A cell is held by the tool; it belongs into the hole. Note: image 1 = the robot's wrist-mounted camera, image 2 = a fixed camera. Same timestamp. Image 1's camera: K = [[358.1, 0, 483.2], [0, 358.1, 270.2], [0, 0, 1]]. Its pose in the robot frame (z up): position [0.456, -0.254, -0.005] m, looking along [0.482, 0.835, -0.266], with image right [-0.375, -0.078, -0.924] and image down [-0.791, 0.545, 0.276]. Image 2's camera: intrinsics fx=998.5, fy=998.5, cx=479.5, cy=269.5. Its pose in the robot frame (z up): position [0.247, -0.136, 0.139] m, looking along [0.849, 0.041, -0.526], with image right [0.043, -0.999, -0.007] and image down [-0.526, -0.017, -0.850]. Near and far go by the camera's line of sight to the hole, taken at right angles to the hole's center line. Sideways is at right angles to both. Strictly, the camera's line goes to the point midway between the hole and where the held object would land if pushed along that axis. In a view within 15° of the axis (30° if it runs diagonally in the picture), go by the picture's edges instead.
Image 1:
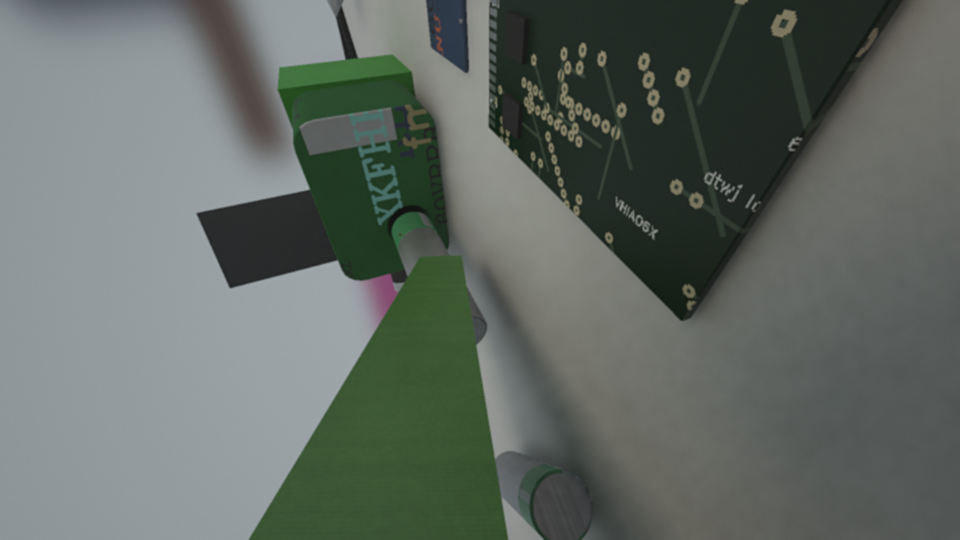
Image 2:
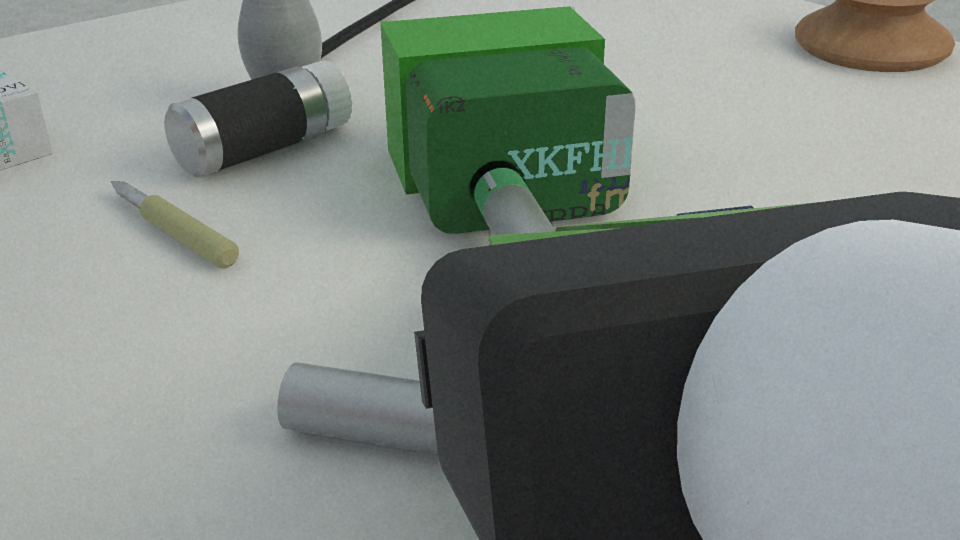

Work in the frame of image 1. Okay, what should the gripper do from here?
It's lined up and straight, so slide it straight in.
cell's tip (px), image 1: (412, 229)
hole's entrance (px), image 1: (410, 225)
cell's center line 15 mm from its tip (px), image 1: (420, 248)
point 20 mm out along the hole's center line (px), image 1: (422, 250)
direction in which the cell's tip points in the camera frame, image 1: [-0.38, -0.61, 0.70]
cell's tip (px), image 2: (499, 191)
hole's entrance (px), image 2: (496, 186)
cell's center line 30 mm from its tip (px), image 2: (522, 231)
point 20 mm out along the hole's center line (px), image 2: (511, 213)
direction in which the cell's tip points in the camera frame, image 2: [-0.24, -0.51, 0.83]
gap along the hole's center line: 3.4 mm
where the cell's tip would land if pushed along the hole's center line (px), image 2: (496, 186)
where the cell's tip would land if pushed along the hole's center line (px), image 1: (410, 225)
